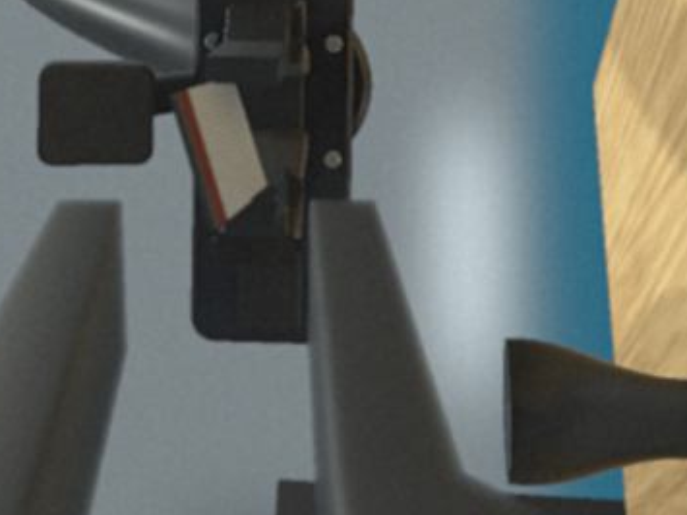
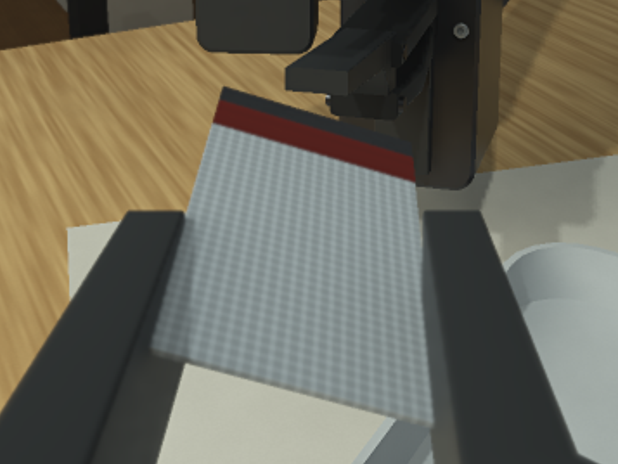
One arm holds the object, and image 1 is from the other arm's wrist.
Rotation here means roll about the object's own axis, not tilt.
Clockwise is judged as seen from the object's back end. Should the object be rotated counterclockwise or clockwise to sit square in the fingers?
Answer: counterclockwise
